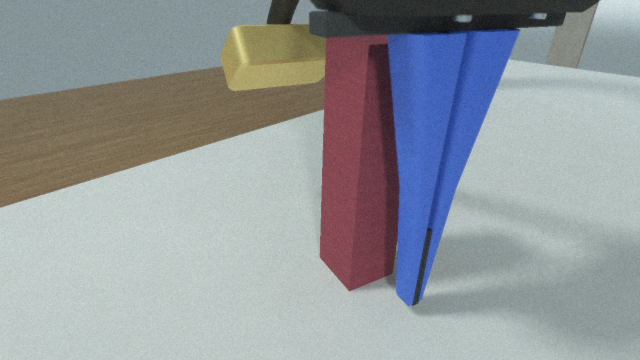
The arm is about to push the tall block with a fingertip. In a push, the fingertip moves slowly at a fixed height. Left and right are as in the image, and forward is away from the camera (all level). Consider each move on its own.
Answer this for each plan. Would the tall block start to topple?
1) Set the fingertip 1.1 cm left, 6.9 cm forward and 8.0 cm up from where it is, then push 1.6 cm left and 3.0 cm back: Yes
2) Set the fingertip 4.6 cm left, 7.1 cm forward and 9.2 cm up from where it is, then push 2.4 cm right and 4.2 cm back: Yes
